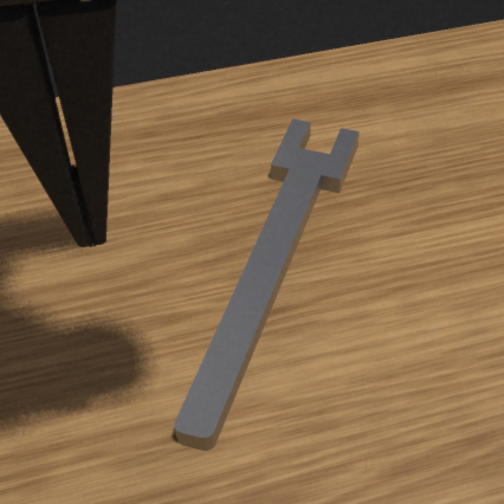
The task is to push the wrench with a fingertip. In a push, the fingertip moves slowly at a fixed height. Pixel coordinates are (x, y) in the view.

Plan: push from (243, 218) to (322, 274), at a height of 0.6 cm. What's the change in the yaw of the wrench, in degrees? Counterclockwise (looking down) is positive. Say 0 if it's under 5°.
-16
